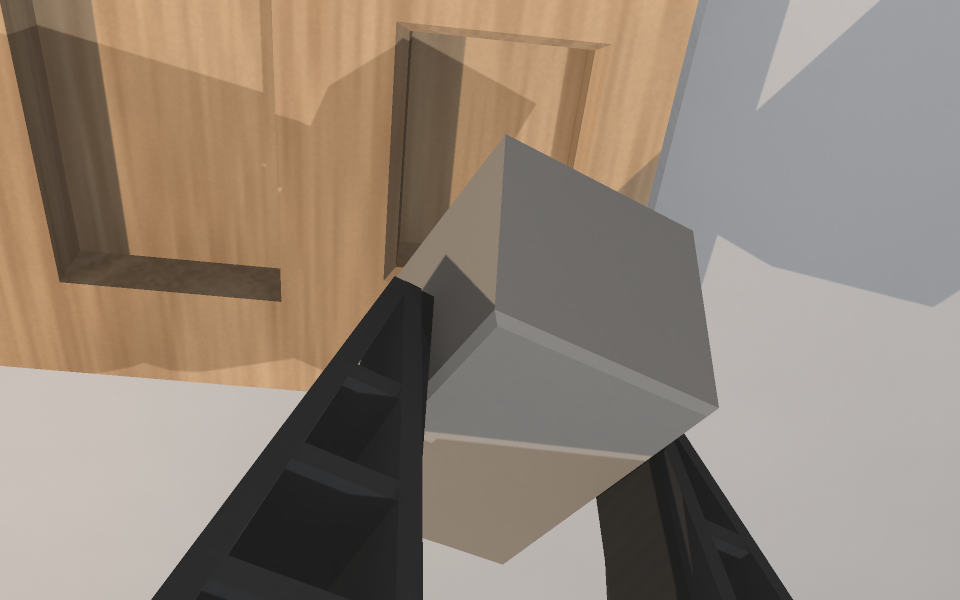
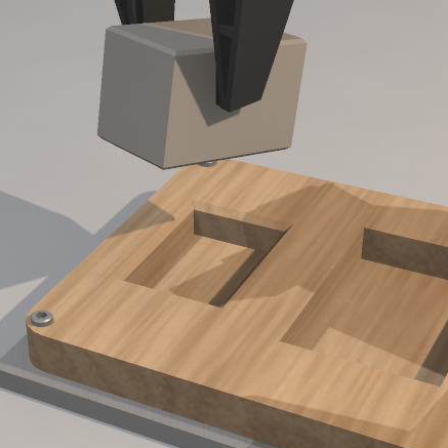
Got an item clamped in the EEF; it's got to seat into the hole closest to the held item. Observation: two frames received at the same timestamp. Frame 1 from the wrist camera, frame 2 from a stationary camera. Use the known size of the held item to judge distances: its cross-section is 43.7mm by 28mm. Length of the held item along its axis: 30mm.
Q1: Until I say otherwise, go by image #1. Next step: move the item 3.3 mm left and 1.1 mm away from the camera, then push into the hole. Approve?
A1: Not yet. Swing the item's back end 3° right and 10° towards the camera, pivoting on its leading end. Turn it 25° counterclockwise, as seen from its back end. Then make that move, and slide it straight in.
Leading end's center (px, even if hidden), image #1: (509, 282)
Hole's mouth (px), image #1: (487, 173)
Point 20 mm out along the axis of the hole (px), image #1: (486, 238)
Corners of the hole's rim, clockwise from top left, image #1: (408, 35), (596, 55), (552, 287), (394, 273)
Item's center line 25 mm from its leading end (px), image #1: (502, 431)
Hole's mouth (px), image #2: (205, 249)
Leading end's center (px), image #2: (194, 144)
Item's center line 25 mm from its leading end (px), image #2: (205, 50)
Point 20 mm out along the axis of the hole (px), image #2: (206, 186)
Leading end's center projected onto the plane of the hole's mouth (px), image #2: (193, 249)
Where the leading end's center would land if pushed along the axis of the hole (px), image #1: (506, 167)
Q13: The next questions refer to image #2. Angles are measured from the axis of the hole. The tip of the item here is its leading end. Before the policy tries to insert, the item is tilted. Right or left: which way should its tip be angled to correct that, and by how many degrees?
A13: Right, 6 degrees
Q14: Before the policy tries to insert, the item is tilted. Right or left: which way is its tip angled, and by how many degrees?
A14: Left, 6 degrees
